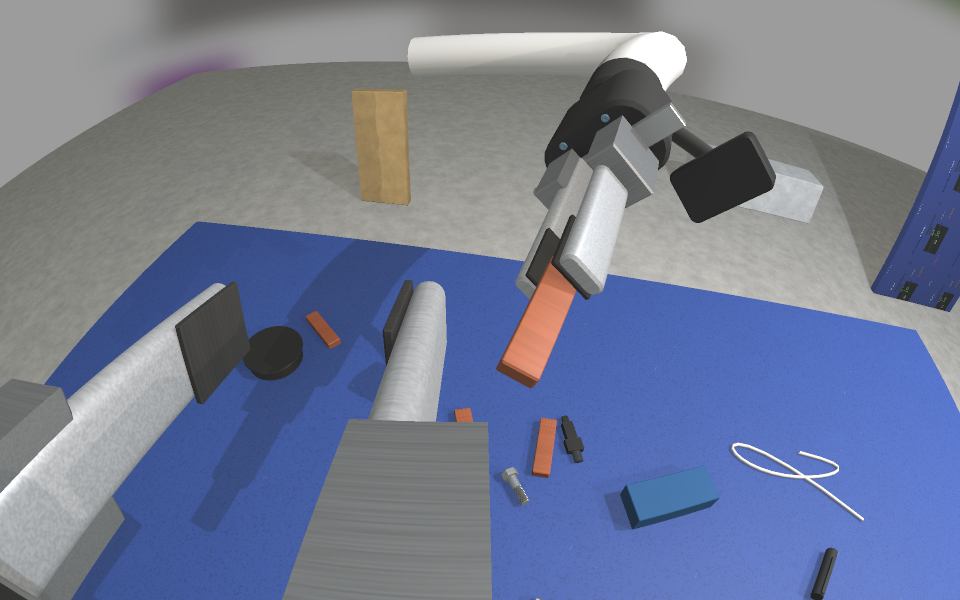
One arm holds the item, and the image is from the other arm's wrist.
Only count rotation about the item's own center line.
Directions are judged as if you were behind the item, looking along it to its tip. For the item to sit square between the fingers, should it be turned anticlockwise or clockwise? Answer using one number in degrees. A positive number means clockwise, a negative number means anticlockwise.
-25

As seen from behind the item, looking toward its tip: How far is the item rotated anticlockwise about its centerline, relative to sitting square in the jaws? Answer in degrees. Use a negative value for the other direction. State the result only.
-25
